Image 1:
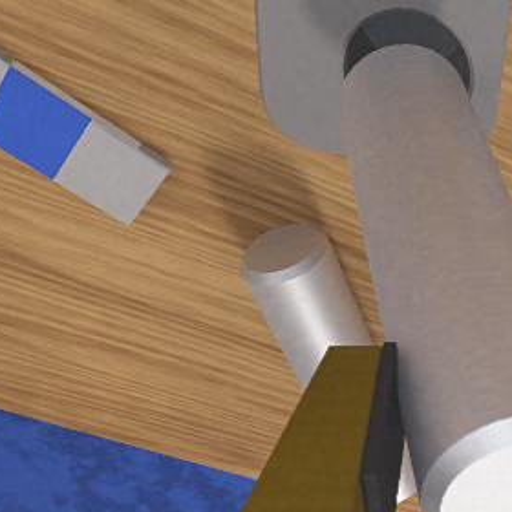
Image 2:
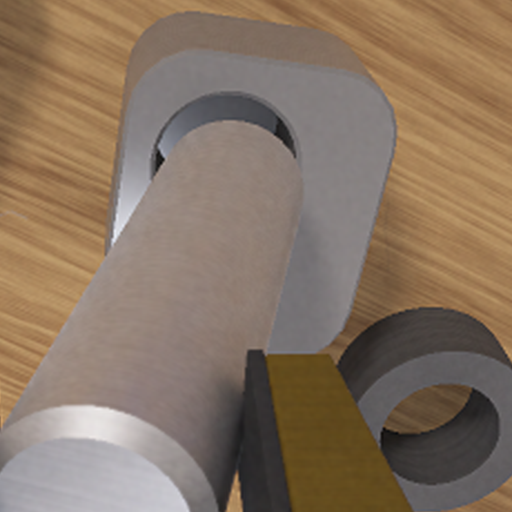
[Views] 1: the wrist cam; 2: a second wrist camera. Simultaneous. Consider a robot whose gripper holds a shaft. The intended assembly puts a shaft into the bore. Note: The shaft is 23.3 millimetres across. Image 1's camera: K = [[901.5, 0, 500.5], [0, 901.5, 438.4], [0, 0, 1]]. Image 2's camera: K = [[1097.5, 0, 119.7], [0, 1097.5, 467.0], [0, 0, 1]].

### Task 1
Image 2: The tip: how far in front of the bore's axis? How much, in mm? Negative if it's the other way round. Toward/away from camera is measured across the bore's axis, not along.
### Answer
-0.2
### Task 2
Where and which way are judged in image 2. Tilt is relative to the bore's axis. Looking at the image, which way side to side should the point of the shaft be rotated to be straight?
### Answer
Left
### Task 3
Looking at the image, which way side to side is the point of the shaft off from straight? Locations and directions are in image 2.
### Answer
Right
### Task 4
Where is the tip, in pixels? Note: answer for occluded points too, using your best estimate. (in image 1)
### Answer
(401, 103)
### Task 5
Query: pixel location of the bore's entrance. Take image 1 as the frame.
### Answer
(406, 77)
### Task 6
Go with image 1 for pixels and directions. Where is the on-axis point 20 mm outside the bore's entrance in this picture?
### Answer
(399, 132)
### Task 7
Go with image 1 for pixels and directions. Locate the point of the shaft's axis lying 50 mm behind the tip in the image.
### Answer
(453, 270)
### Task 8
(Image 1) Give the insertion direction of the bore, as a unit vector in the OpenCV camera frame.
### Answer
[-0.01, -0.75, 0.67]
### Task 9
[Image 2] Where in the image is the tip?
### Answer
(231, 190)
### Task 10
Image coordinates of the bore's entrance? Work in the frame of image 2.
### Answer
(225, 168)
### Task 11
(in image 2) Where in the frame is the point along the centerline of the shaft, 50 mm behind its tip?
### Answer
(175, 324)
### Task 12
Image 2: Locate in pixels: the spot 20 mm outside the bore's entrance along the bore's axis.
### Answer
(235, 210)
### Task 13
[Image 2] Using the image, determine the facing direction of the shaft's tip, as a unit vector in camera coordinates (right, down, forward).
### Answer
[0.22, -0.54, 0.81]
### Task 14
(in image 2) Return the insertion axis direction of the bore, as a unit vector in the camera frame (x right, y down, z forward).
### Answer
[0.01, -0.55, 0.84]
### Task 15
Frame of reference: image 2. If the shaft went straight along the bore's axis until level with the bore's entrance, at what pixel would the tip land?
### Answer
(227, 169)
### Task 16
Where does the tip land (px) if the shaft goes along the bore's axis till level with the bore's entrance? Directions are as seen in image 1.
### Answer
(405, 76)
